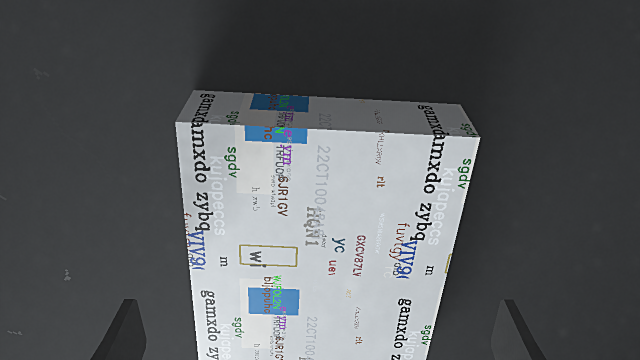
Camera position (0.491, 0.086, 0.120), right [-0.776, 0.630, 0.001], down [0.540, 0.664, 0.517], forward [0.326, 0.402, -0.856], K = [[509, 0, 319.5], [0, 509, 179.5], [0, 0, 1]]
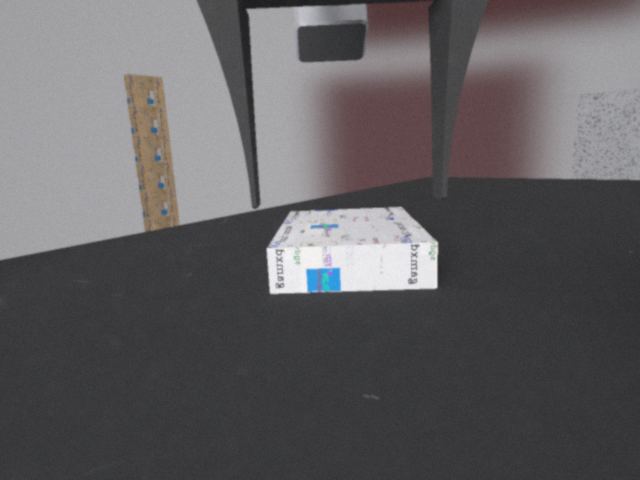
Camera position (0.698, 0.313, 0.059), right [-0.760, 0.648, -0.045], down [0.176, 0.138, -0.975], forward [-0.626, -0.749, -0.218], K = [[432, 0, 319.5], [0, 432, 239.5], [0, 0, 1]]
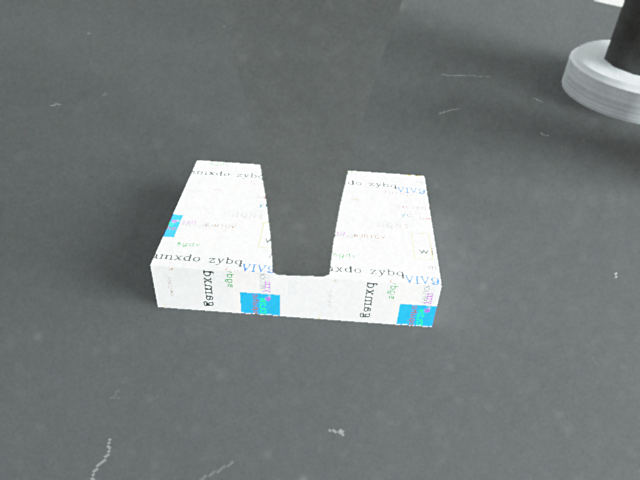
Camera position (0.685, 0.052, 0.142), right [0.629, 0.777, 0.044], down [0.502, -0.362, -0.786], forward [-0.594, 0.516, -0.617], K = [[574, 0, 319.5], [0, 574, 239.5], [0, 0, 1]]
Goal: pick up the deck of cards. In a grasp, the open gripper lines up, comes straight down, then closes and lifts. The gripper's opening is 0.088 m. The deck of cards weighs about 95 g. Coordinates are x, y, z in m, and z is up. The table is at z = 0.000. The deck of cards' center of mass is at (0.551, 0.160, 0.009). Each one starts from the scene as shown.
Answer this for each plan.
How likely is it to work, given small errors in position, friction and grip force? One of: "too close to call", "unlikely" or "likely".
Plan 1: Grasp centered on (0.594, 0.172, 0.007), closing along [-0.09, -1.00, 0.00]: unlikely
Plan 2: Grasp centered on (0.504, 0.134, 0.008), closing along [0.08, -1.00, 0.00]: unlikely
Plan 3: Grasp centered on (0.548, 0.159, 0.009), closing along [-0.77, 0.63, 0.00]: likely
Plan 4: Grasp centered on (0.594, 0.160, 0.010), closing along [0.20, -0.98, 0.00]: unlikely
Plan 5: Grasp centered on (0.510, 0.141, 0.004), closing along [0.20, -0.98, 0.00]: unlikely
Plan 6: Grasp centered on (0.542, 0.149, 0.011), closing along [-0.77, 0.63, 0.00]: likely
